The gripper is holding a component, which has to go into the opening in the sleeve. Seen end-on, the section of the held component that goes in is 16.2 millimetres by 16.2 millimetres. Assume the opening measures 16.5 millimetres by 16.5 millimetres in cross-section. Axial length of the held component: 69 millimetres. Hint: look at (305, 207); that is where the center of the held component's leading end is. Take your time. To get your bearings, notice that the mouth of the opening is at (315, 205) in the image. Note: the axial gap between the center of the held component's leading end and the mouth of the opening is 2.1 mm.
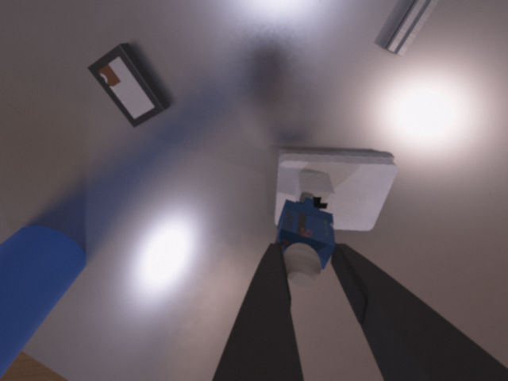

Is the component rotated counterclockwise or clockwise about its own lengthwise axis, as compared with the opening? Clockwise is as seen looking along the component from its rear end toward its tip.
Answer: clockwise
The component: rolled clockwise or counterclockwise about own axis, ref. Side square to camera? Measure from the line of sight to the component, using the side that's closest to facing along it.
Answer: clockwise
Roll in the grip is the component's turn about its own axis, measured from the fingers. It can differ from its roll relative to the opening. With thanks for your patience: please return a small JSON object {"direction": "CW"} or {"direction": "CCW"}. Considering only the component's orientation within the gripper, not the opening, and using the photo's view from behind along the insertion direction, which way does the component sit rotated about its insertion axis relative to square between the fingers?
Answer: {"direction": "CW"}
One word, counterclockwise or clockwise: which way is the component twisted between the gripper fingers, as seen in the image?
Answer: clockwise
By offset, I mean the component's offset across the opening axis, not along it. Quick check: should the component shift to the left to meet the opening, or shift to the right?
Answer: It should shift to the right.
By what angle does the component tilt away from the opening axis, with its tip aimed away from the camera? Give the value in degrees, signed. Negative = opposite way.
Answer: 14
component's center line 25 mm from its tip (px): (304, 226)
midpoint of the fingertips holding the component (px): (305, 252)
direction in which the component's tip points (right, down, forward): [0.22, -0.43, 0.88]
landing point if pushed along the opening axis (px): (305, 205)
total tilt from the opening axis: 15°
